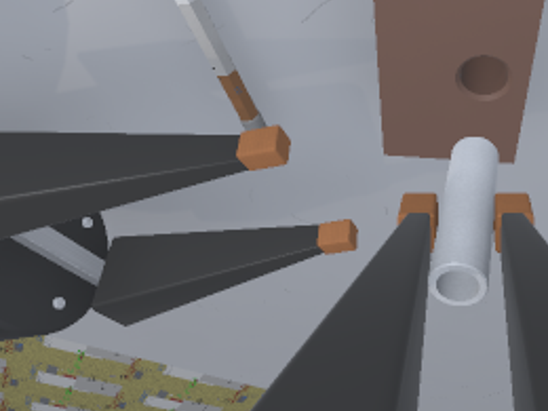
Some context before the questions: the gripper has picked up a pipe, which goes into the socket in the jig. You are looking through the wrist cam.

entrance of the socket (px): [483, 78]
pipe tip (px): [475, 156]
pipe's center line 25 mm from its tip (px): [468, 205]
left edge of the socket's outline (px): [459, 78]
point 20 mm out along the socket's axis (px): [483, 119]
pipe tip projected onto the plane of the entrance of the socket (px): [477, 90]
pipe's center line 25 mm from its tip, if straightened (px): [473, 219]

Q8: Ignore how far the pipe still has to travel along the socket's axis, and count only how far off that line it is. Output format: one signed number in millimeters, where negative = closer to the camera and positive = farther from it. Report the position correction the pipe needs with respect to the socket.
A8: -5.3

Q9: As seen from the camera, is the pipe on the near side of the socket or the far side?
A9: far

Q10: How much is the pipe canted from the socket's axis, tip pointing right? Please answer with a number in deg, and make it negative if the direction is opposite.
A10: 3.2

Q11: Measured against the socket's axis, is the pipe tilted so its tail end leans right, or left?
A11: left

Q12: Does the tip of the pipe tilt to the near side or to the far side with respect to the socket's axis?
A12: far side

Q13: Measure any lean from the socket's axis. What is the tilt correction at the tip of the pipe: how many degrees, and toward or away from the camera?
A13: 12.5° toward the camera
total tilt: 12.9°
